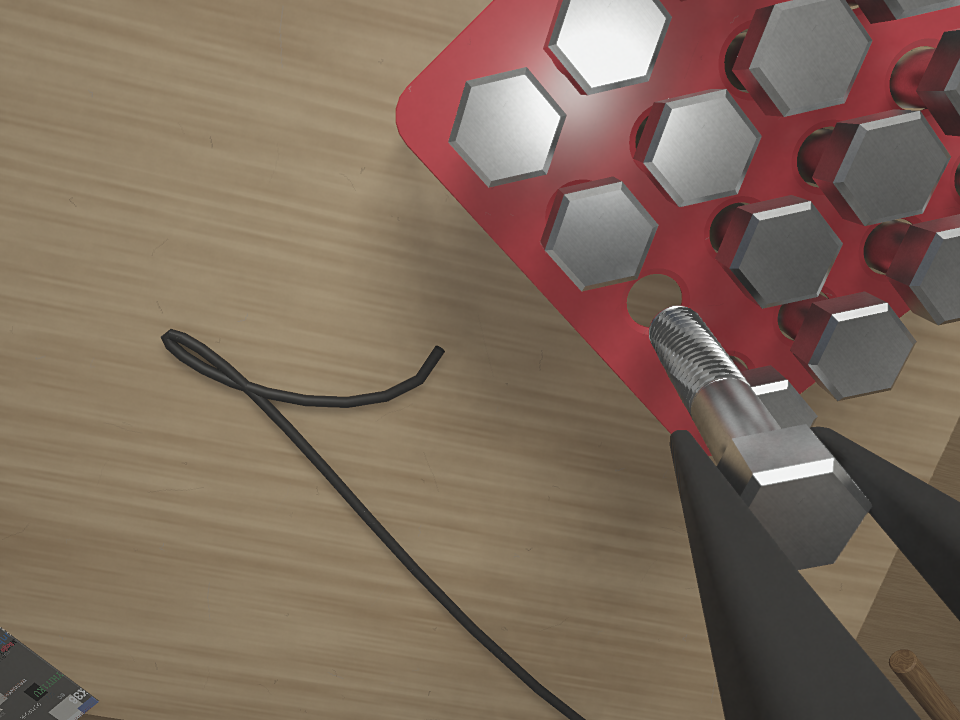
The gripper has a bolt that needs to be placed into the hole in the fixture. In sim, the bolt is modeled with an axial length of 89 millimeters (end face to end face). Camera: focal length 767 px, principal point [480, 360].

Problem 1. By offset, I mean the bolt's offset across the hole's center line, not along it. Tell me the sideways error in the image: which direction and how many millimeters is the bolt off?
Right, 3 mm
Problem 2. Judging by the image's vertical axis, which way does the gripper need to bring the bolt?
Up
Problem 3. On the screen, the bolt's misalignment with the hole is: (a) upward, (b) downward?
(b) downward
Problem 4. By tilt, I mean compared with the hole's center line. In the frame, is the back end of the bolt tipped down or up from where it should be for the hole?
down
